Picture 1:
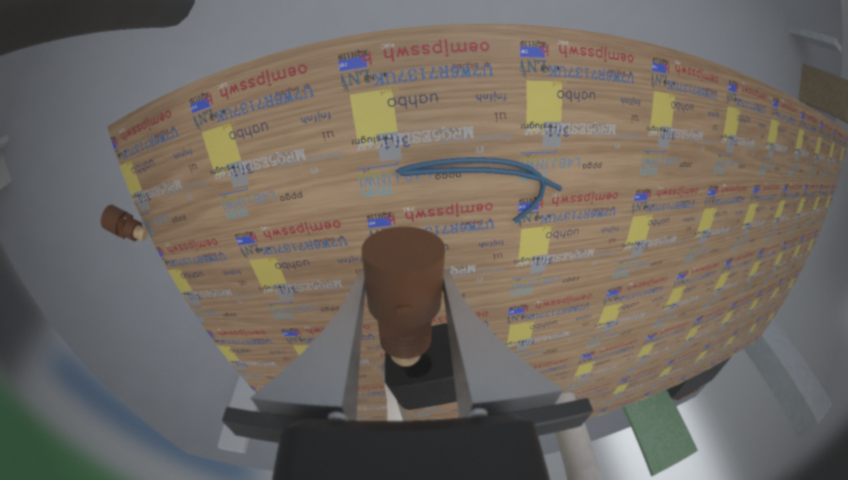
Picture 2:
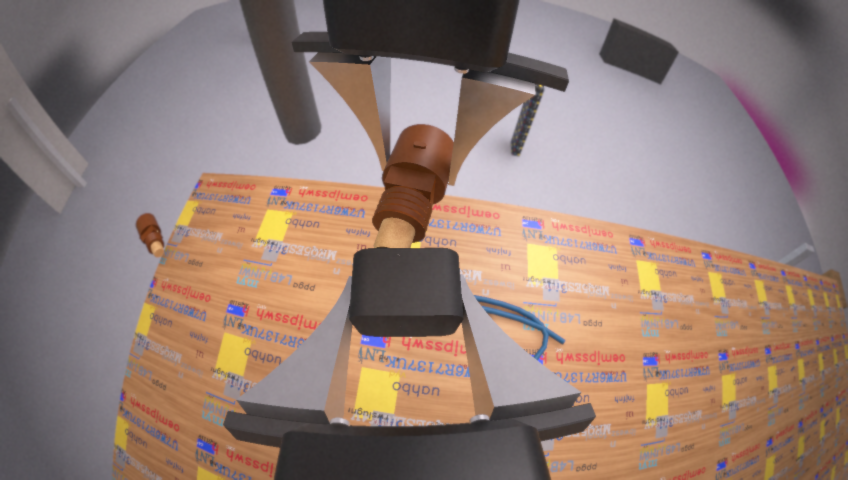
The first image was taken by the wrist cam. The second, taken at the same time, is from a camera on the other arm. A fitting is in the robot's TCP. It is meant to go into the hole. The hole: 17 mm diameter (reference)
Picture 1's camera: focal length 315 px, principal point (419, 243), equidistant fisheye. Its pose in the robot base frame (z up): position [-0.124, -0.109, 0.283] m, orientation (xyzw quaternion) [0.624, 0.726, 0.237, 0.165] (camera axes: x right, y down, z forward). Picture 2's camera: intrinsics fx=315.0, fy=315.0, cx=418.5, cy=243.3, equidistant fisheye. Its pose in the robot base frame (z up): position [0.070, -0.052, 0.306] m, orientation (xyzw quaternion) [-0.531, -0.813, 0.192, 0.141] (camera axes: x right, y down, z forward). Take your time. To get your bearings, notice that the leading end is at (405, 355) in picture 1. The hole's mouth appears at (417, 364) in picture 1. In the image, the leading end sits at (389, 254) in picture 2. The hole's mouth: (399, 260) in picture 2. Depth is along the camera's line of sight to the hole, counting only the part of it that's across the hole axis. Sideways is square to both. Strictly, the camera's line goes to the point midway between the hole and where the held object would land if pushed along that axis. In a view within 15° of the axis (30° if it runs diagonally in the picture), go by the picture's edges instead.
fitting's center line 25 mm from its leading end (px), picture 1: (404, 325)
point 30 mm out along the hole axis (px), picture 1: (401, 331)
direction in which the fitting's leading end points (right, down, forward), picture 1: [-0.01, 0.85, 0.53]
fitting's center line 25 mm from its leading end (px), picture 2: (404, 210)
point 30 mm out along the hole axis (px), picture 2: (400, 204)
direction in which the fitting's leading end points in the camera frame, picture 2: [-0.25, 0.85, -0.47]
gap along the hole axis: 5 mm
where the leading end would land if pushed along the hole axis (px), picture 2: (389, 264)
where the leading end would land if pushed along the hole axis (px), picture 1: (408, 360)
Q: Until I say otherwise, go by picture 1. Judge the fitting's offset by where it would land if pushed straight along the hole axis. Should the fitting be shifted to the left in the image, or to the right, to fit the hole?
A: It should be shifted to the right.
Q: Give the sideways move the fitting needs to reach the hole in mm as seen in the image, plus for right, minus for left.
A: +3 mm
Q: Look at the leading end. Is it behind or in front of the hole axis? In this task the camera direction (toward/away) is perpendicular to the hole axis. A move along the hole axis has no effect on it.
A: behind
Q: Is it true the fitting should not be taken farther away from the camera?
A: Yes
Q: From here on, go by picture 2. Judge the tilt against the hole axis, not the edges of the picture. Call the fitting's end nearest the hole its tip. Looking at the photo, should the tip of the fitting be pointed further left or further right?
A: It should be pointed further right.
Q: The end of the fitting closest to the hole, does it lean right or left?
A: It leans left.
